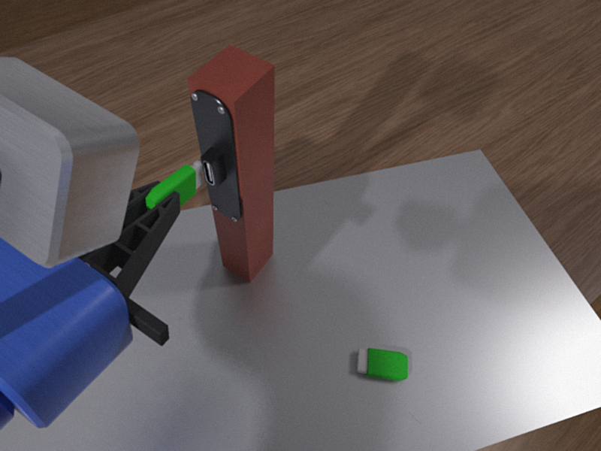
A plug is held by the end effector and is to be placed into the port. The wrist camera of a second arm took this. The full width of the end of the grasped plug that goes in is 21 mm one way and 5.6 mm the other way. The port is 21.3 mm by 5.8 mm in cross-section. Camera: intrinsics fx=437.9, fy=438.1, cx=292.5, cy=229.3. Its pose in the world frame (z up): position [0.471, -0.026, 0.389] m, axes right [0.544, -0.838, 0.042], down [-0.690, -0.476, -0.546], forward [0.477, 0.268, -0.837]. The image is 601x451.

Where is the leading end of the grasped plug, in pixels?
(199, 172)
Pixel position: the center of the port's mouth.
(208, 173)
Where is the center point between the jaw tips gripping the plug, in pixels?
(169, 196)
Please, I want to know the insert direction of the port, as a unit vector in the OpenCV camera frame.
[0.54, -0.69, 0.48]
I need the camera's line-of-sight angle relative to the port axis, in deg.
63
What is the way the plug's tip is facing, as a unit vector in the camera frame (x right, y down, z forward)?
[0.53, -0.59, 0.61]
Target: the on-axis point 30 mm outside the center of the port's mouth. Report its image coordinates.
(178, 203)
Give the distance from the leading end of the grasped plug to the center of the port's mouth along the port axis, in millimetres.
3.2
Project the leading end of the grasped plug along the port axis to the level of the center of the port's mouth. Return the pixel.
(202, 169)
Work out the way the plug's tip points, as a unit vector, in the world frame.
[0.99, 0.00, -0.16]
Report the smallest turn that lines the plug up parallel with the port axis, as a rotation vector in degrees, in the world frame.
[0, -9, 0]
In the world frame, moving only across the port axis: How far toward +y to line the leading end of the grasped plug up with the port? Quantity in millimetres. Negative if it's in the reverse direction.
-5.2
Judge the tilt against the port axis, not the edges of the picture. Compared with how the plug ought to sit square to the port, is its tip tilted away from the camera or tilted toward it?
Away from the camera
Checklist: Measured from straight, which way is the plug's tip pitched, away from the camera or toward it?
The tip is pitched 8° away from the camera.
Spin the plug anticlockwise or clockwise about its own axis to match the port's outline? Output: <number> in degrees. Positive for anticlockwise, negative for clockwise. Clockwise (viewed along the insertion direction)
2
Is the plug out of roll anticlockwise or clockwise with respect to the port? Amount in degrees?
2° clockwise
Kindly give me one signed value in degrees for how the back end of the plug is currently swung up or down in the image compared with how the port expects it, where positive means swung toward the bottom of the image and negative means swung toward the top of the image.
-5°
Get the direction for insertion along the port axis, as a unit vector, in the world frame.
[1.00, 0.00, 0.00]
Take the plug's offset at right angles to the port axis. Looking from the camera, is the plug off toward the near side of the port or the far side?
Far side
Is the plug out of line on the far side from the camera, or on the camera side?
On the far side from the camera, 2.7 mm.
